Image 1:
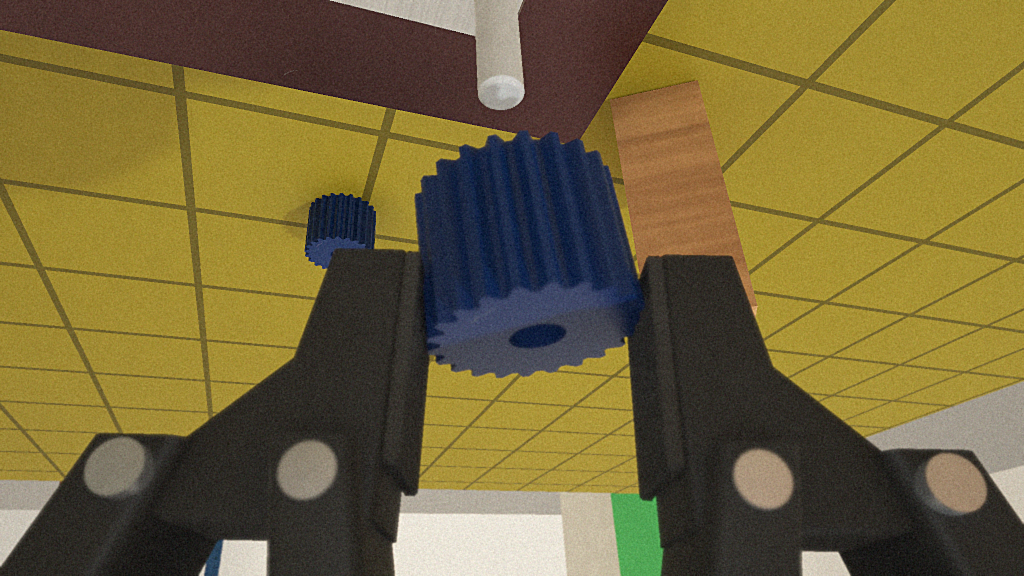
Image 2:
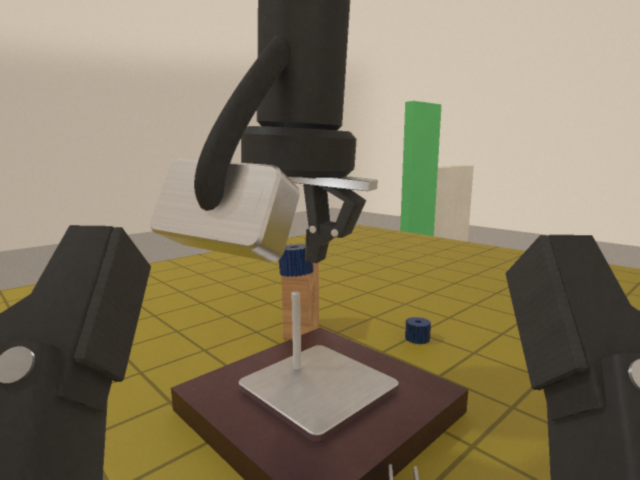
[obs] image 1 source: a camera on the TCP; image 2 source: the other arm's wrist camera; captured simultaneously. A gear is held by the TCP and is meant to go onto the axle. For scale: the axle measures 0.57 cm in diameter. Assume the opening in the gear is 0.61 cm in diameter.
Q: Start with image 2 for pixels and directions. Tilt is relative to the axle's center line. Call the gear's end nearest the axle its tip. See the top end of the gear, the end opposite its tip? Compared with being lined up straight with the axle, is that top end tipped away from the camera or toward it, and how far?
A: Away from the camera, 3 degrees.
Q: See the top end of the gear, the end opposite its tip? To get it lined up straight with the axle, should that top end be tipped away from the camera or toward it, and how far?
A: Toward the camera, 3 degrees.
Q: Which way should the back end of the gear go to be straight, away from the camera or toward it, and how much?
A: Toward the camera, 3 degrees.
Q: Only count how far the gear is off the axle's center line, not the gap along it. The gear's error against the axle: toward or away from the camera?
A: Away
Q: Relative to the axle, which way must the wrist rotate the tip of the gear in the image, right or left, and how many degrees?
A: Left, 4 degrees
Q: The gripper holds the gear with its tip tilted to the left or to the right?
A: The tip is tilted to the right.
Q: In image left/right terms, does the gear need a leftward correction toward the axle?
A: Yes
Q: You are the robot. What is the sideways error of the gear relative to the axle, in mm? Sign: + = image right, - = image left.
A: +1 mm
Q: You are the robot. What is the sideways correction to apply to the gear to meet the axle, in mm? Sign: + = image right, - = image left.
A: -1 mm
